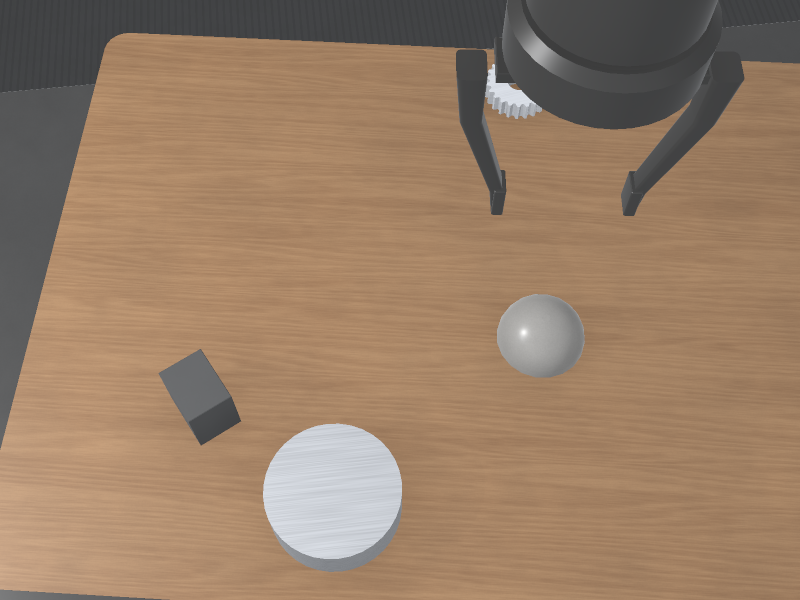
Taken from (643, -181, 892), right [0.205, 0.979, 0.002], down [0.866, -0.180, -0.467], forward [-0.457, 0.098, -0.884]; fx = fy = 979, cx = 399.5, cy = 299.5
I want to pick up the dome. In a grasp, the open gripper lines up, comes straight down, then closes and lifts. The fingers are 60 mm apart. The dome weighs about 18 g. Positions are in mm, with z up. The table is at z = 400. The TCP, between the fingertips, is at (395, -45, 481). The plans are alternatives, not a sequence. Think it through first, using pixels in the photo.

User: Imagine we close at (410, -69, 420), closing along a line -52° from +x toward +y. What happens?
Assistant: Open fingertips: (478, 335) and (543, 260)
Their height above the table: 20 mm
Way in: clear.
Between the pads: nothing. They close 3 mm short of it.
Answer: The fingers miss it, and close on air.

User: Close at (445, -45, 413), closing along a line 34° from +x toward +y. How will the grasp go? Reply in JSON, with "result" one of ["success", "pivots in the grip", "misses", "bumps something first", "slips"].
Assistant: Open fingertips: (528, 316) and (614, 387)
Their height above the table: 13 mm
Way in: a finger hits the dome at (530, 307).
Answer: {"result": "bumps something first"}
